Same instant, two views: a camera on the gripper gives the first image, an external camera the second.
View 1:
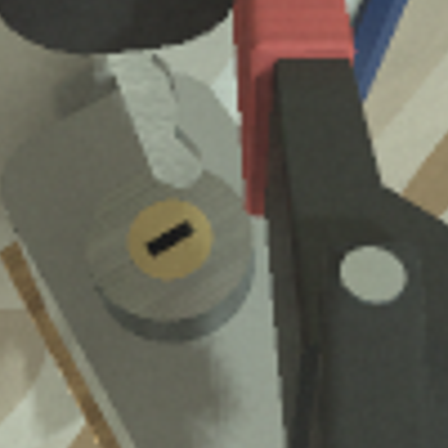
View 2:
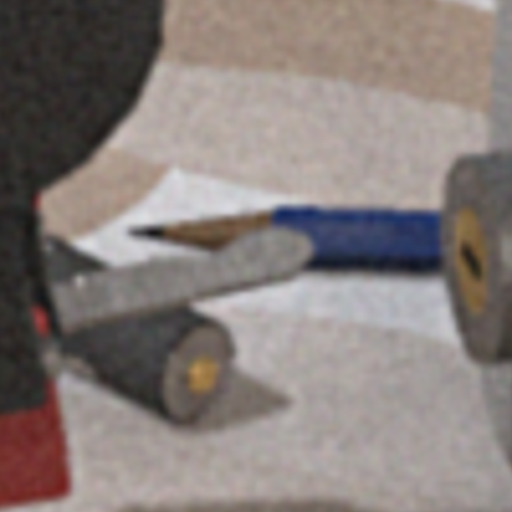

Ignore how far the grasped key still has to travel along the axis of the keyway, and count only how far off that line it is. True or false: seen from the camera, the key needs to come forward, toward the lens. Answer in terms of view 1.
False
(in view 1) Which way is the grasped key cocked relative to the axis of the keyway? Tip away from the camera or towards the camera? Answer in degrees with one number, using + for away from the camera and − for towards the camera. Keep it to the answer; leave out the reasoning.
-3
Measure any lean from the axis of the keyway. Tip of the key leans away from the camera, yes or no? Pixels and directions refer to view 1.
No
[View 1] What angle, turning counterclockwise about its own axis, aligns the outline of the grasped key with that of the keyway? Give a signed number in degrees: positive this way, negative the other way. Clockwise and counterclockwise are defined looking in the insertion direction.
30
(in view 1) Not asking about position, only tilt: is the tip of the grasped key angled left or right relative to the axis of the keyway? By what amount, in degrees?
6° right
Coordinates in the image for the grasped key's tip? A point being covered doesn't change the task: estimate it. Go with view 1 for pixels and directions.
(183, 181)
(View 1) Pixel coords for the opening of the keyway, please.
(170, 238)
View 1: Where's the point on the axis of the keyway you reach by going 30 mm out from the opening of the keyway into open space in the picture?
(151, 140)
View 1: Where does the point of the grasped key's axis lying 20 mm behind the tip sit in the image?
(155, 100)
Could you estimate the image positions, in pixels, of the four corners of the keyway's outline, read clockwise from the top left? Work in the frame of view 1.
(143, 244), (187, 219), (196, 232), (152, 258)
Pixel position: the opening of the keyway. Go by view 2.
(471, 260)
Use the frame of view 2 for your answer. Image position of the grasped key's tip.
(309, 247)
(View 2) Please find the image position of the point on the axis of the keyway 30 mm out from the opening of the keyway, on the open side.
(234, 284)
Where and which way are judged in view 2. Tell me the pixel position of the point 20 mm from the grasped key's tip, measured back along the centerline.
(152, 282)
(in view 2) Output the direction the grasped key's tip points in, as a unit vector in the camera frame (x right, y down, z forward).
[0.94, -0.13, 0.31]
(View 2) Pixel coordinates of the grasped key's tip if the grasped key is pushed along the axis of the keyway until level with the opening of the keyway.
(465, 231)
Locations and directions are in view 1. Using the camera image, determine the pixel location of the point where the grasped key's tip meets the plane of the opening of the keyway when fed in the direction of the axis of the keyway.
(193, 243)
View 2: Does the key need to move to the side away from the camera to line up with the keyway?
No
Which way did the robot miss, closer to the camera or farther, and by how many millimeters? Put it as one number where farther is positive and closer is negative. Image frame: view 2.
+1.1 mm
